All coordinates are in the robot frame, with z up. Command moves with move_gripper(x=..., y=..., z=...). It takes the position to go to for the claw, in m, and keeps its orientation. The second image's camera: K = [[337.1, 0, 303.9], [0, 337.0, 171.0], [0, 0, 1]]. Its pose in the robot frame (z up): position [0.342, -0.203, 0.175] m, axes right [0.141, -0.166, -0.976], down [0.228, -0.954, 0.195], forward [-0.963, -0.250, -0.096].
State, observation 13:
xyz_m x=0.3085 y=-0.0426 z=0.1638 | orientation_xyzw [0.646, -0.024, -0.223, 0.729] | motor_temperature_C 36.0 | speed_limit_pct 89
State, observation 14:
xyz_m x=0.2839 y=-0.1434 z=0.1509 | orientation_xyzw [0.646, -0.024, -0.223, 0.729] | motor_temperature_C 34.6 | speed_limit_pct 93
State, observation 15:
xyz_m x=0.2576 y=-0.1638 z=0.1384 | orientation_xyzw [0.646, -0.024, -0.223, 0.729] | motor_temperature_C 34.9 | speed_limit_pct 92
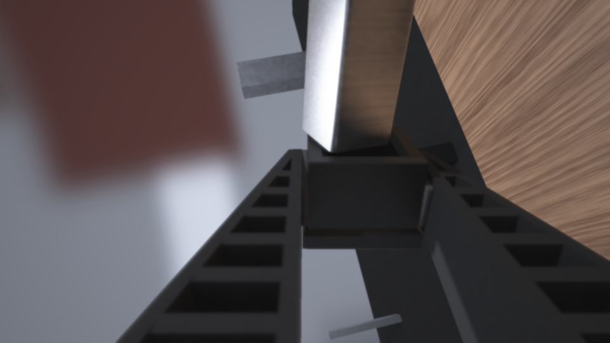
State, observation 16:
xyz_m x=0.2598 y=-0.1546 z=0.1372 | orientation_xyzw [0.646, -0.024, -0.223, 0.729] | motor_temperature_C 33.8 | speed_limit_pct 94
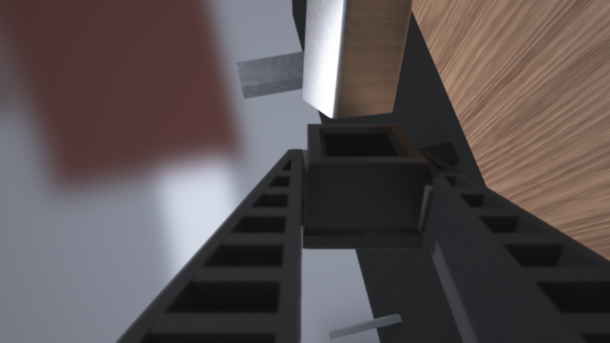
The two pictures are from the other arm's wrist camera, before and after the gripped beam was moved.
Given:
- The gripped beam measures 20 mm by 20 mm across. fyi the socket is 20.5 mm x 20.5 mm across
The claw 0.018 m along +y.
move_gripper(x=0.2598, y=-0.1366, z=0.1372)
